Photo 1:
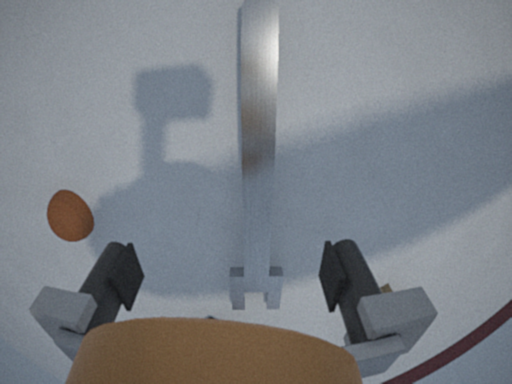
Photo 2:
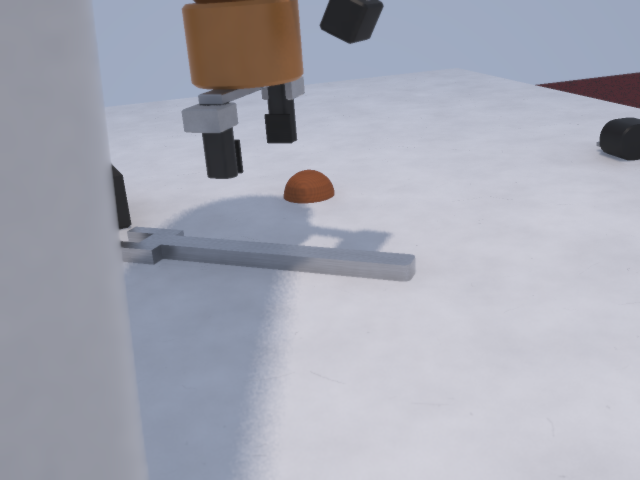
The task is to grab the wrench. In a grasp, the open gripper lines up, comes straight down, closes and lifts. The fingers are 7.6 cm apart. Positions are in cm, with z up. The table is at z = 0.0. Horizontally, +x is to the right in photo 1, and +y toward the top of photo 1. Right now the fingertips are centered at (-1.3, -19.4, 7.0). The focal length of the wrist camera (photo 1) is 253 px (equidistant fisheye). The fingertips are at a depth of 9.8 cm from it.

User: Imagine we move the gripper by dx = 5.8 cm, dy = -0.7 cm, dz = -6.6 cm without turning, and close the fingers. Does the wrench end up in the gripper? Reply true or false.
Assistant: false

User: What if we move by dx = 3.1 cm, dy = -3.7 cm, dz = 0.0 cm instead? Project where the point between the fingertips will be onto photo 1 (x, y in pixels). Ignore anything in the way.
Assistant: (294, 313)

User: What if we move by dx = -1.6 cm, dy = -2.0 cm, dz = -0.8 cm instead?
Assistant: (198, 281)

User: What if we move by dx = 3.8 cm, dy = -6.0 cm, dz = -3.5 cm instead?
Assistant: (294, 290)
